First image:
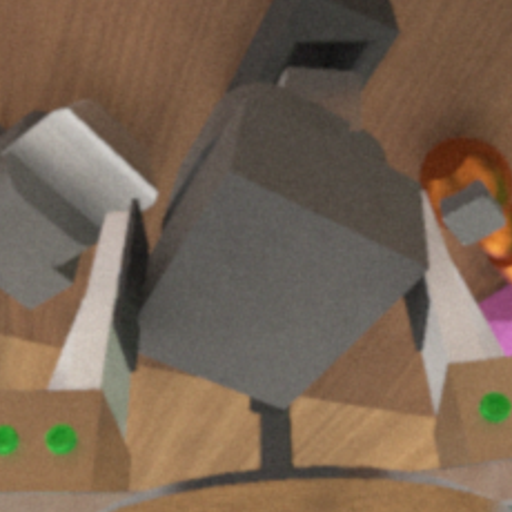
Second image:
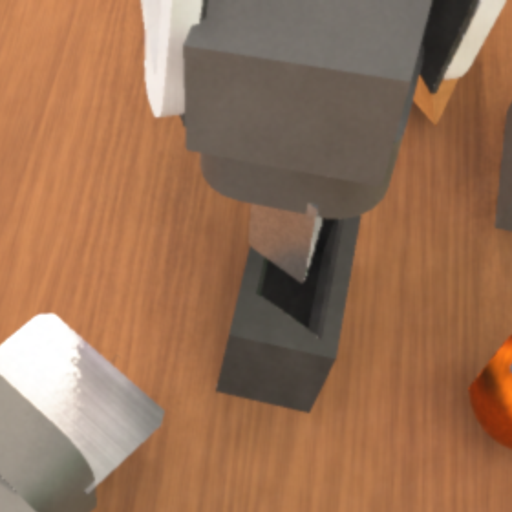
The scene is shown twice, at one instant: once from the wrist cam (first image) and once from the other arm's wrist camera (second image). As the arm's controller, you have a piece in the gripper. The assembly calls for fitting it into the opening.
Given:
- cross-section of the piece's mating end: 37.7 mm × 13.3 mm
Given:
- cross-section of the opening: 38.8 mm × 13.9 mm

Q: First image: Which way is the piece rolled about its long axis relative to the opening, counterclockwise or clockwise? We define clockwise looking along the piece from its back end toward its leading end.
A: clockwise

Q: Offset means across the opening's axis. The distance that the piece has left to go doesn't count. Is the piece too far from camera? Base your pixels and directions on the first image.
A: No

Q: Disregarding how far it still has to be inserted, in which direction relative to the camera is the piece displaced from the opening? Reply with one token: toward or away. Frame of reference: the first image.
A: toward

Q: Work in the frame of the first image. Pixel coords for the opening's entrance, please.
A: (302, 97)

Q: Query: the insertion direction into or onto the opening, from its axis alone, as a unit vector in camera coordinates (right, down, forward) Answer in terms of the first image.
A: [-0.05, -0.71, 0.70]

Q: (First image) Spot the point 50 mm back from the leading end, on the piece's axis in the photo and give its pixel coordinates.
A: (264, 282)

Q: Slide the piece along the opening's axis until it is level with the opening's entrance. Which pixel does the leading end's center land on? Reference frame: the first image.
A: (287, 88)

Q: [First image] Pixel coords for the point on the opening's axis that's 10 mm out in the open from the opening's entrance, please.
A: (304, 122)

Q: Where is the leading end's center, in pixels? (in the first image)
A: (287, 116)

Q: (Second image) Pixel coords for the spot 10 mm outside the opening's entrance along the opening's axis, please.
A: (310, 226)

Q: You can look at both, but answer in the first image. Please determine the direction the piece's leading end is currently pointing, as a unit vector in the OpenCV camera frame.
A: [0.04, -0.68, 0.73]

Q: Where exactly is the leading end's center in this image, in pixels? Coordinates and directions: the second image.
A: (292, 214)

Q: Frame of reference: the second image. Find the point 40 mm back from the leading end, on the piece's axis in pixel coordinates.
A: (315, 55)

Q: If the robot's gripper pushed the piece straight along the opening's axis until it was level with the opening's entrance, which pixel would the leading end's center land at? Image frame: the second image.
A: (282, 248)

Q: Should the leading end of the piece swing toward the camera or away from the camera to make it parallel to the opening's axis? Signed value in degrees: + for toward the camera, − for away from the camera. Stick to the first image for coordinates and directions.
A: 3

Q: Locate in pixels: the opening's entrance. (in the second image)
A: (301, 255)
